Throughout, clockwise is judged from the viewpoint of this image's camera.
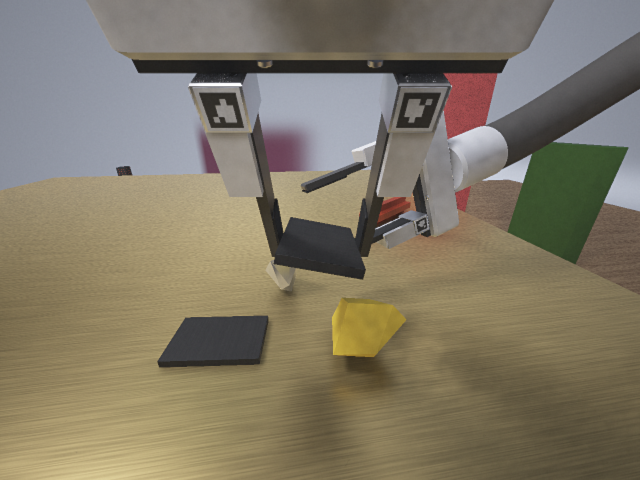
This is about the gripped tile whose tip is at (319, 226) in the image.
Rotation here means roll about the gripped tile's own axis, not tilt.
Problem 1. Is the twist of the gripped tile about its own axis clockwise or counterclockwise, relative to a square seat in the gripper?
clockwise
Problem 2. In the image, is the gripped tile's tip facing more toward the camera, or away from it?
away
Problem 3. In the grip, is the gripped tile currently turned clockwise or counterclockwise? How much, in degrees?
clockwise, 11.0°
